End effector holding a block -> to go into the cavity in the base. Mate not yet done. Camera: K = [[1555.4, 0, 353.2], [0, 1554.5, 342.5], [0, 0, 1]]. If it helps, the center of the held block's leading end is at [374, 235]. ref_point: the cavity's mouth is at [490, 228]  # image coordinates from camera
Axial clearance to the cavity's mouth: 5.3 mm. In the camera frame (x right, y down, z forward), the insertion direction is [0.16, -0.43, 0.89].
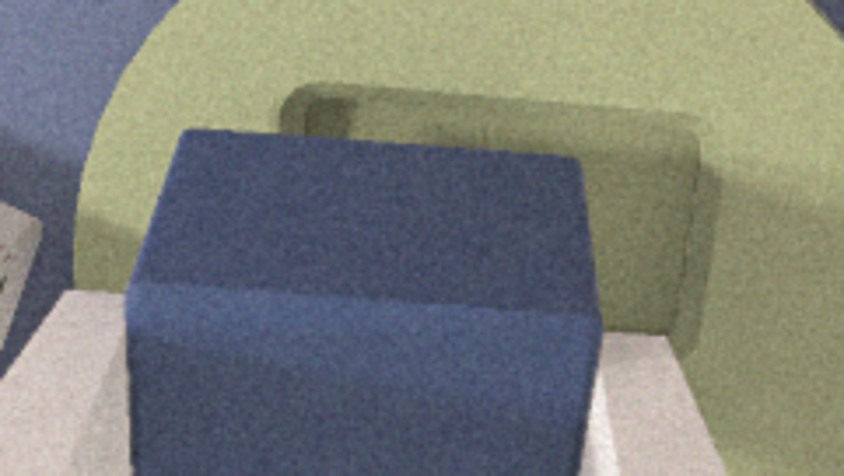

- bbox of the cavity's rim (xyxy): [295, 101, 705, 352]
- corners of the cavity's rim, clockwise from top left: [300, 101], [705, 137], [674, 352], [295, 311]
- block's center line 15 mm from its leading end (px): [365, 330]
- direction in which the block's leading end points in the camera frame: [0.06, -0.56, 0.83]
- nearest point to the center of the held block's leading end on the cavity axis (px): [485, 251]

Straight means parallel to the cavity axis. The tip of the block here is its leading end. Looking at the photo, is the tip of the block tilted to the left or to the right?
To the left.

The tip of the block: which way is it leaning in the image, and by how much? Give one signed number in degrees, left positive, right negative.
8°

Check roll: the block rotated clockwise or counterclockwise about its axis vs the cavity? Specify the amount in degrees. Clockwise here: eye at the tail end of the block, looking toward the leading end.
2° clockwise

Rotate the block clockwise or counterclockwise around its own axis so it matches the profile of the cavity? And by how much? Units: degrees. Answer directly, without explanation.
2° counterclockwise

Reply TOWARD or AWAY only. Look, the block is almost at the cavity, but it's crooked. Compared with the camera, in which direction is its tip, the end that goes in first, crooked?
TOWARD

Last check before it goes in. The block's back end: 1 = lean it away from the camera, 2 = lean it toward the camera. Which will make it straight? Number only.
2
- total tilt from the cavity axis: 10°
